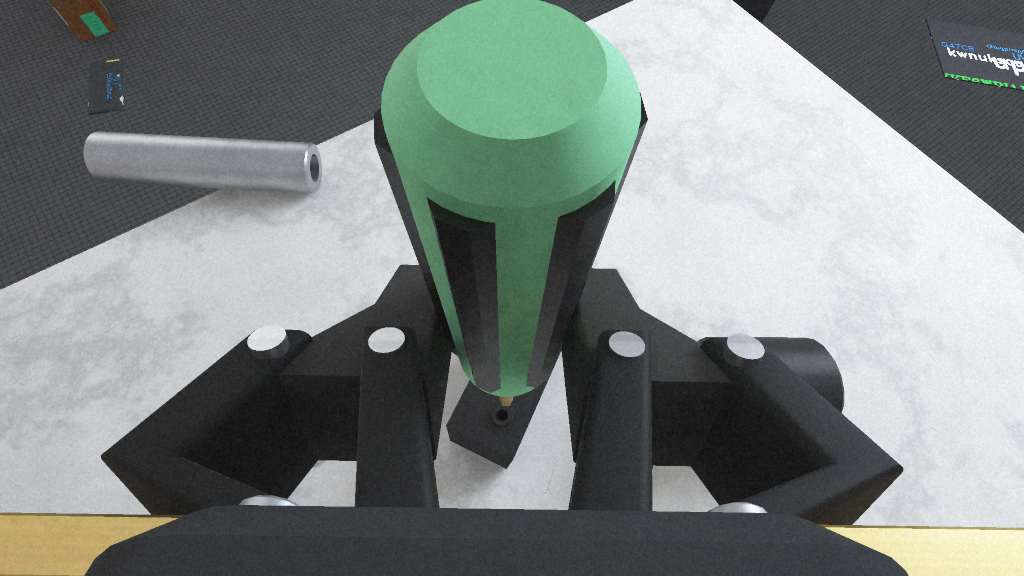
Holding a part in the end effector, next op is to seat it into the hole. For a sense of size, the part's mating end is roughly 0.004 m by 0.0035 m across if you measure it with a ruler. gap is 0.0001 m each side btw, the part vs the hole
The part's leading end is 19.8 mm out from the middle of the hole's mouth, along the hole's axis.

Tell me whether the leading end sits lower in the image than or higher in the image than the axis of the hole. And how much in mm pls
0.7 mm higher
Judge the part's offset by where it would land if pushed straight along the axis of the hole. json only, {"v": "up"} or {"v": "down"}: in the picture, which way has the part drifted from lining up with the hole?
{"v": "up"}
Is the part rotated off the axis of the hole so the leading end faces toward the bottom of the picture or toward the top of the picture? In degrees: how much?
2° up
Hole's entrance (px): (502, 415)
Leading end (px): (505, 400)
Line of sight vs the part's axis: 10°
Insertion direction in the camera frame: [-0.07, 0.42, 0.90]
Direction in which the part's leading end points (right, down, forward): [-0.01, 0.39, 0.92]
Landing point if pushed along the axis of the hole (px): (502, 413)
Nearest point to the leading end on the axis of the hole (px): (505, 402)
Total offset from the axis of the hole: 0.7 mm
